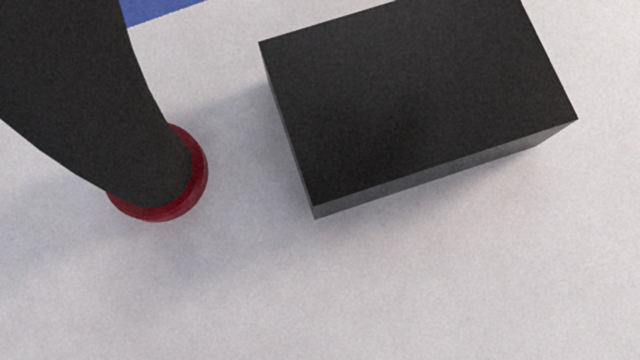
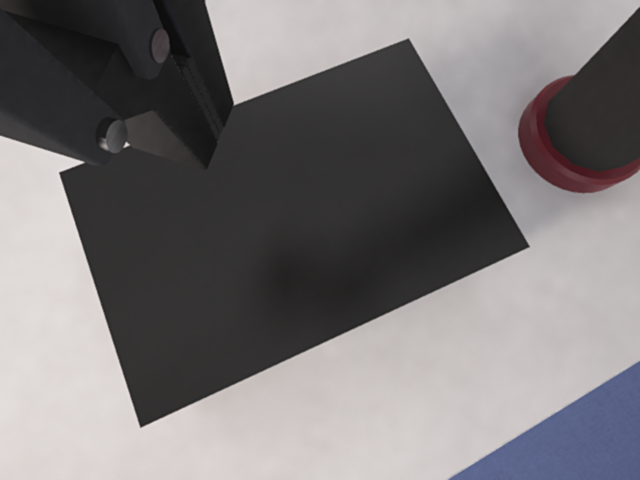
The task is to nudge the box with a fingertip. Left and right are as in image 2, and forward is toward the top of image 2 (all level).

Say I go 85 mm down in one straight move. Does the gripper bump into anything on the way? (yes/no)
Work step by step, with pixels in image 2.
Path of the gripper's tip: (183, 124) to (243, 219)
Height above the table: 186 mm to 101 mm
Nothing is in the way.
Answer: no
